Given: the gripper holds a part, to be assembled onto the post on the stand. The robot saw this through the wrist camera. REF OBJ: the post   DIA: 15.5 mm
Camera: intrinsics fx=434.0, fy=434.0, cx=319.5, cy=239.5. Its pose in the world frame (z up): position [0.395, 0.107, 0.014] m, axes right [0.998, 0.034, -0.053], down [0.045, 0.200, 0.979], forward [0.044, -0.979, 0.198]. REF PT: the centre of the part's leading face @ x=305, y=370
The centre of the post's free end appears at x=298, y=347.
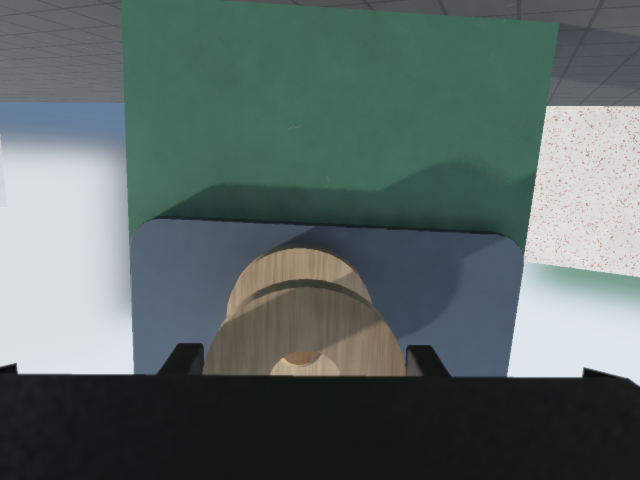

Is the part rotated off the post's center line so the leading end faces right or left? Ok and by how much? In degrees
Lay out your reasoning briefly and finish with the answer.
Leading end at x=305, y=370
10 mm back along its center line: x=305, y=389
If it were straight, that would be at x=304, y=390
The difference has a component of 0.5 px right
At about 3.91 px/mm, that's 0.5 / 3.91 = 0.1 mm
Its tail end leans asin(0.1 / 10) = 1° that way, so its leading end points left
=> Left, 1°
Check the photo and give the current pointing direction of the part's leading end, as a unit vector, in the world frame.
[0.00, -1.00, 0.03]
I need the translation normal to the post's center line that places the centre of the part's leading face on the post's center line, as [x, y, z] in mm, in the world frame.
[-2.1, 0.0, -0.1]
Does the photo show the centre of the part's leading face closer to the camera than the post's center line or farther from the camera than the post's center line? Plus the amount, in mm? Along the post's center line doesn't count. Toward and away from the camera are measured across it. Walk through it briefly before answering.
Leading end at x=305, y=370, post at x=298, y=347
Gap along the axis ≈ 14.0 mm
Pushed straight on, it lands at x=305, y=348
Its miss has a component of 0.5 px farther from the camera
Scale that way ≈ 3.0 px/mm
Offset = 0.5 / 3.0 = 0.2 mm
=> Farther, 0.2 mm
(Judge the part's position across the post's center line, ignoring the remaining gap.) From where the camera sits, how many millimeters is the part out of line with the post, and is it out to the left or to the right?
2.1 mm, to the right
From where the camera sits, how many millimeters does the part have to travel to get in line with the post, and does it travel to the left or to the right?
2.1 mm, to the left
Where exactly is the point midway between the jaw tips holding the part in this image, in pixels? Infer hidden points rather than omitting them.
x=305, y=372
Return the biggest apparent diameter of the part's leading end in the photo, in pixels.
190 px
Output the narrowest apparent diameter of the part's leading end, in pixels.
177 px
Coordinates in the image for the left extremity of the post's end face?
x=280, y=347
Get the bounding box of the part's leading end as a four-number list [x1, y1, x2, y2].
[209, 279, 399, 456]
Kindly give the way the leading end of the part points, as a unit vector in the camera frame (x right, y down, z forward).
[-0.04, -0.17, 0.98]
